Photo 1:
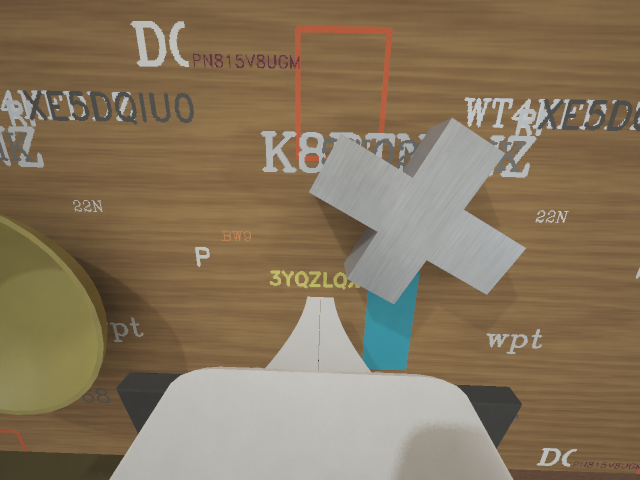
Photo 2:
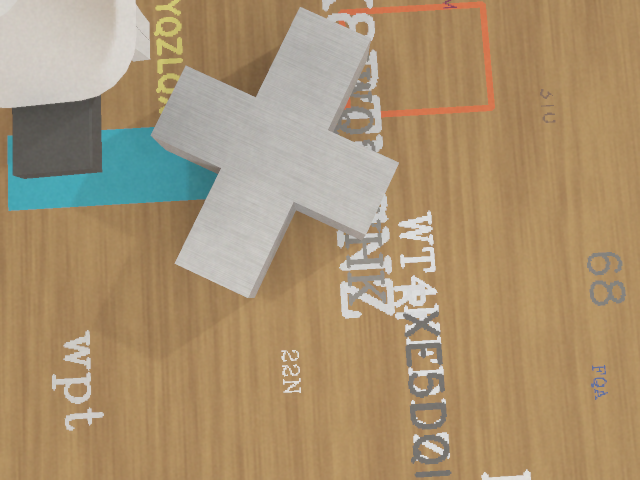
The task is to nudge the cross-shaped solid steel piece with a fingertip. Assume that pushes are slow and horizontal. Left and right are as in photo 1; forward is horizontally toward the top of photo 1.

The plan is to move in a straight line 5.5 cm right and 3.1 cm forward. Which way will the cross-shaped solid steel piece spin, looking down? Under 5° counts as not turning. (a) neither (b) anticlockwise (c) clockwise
b

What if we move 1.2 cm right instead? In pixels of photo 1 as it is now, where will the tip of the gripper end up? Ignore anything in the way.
[342, 301]
